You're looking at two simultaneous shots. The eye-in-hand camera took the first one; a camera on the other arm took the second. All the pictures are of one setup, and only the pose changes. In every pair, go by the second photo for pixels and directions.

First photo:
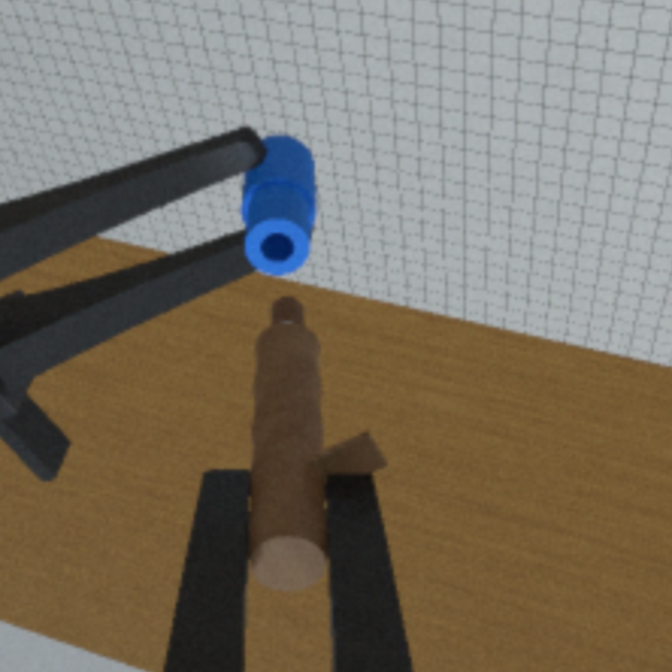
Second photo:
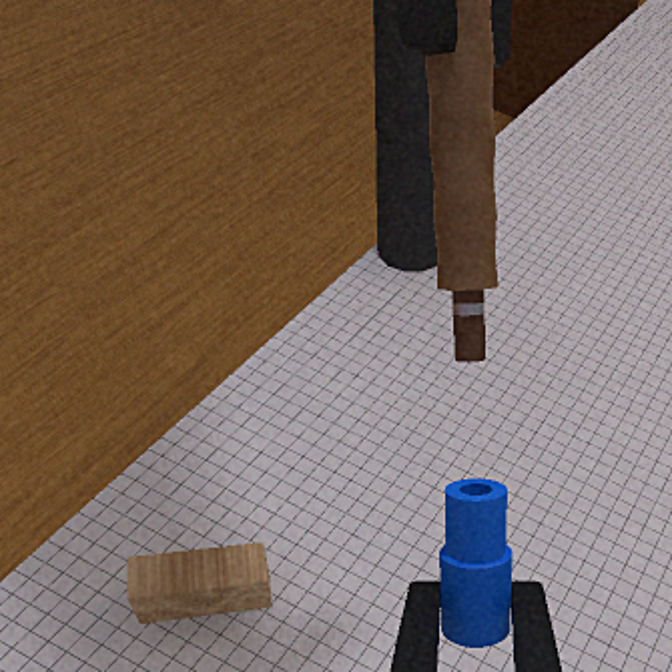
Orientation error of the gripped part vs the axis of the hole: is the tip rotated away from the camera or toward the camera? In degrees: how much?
2° toward

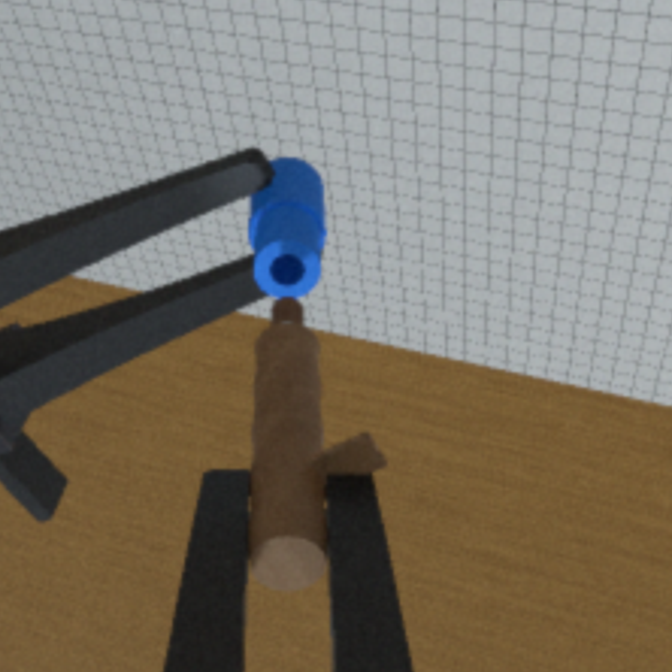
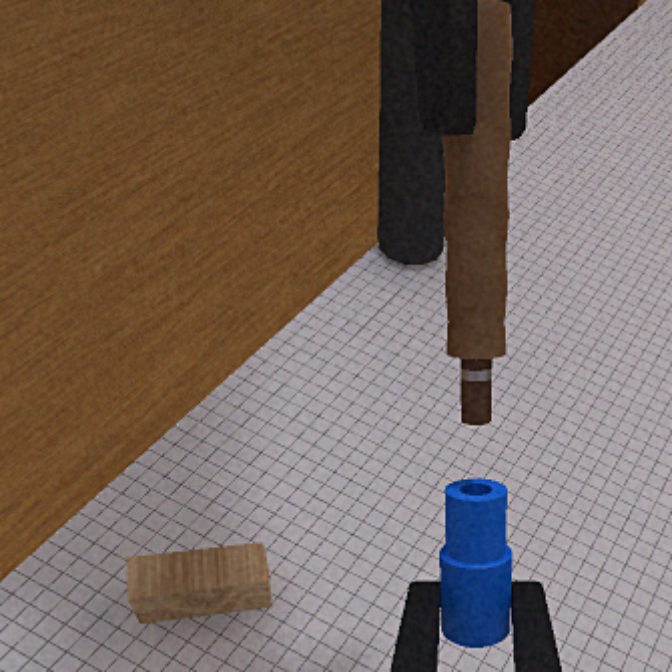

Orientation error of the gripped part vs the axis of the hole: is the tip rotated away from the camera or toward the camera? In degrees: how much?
0°

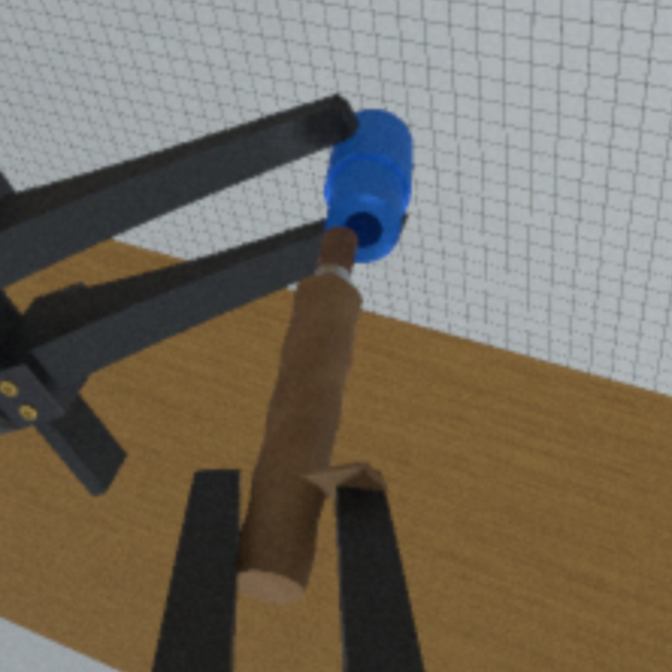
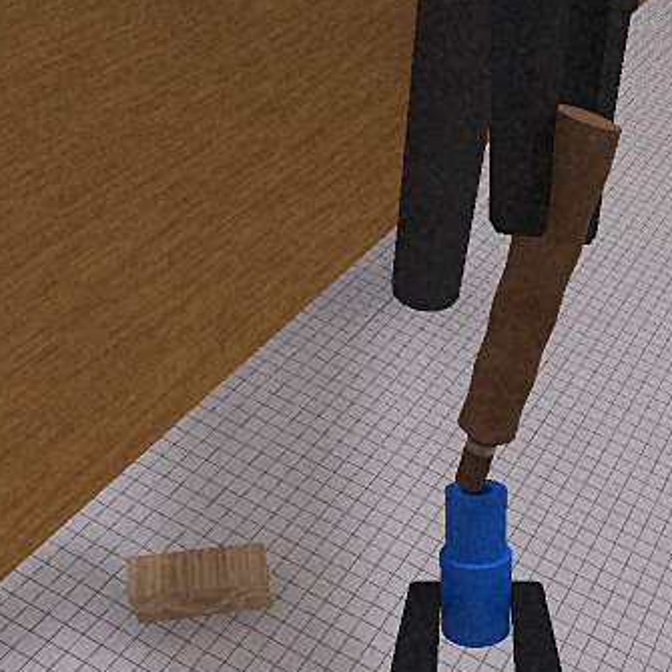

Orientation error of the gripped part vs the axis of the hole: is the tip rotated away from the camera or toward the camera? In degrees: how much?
14° away

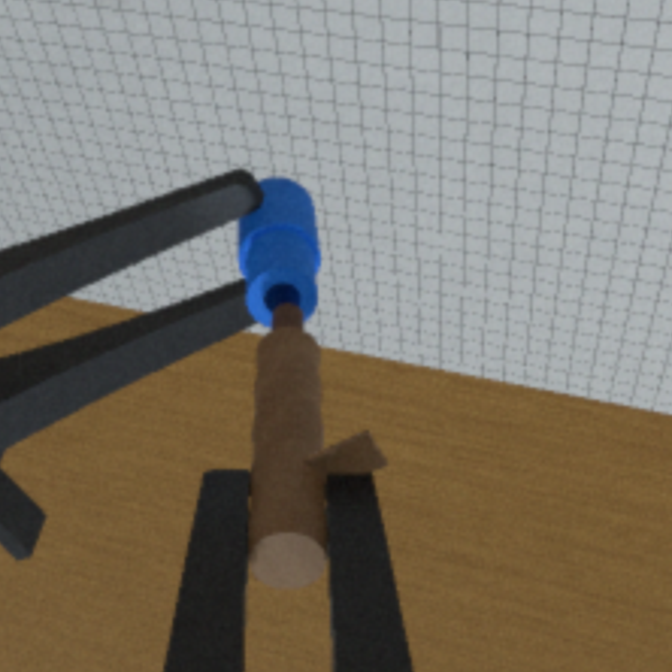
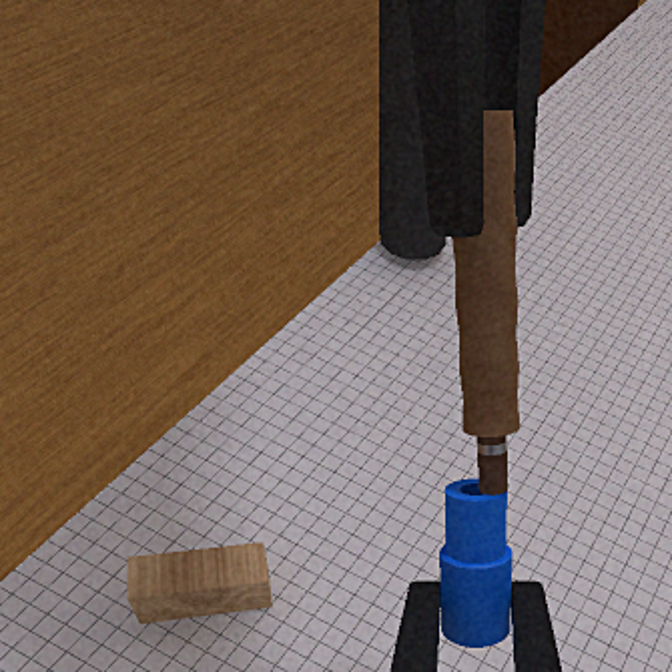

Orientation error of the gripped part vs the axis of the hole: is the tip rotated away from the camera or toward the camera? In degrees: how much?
1° away

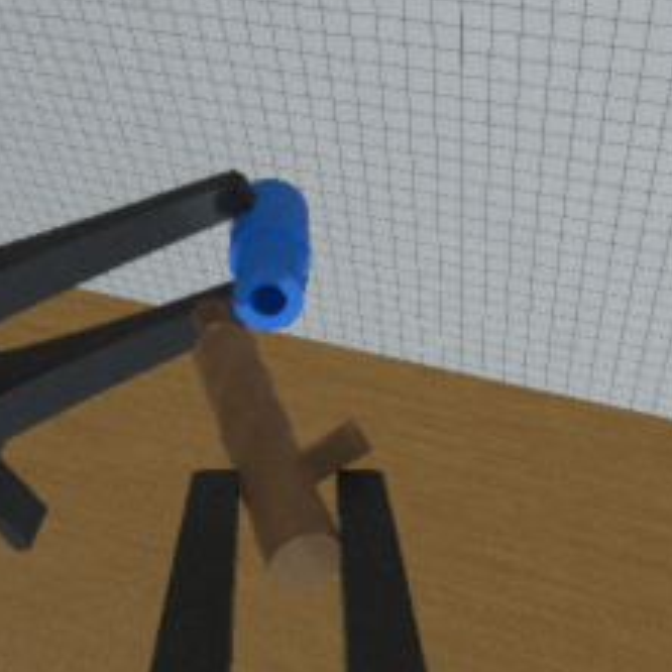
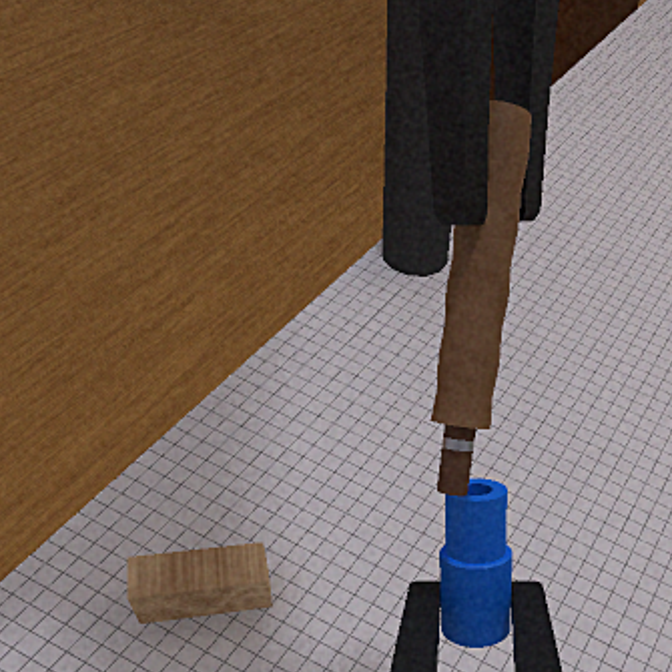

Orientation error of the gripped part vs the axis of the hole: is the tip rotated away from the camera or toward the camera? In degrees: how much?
13° toward
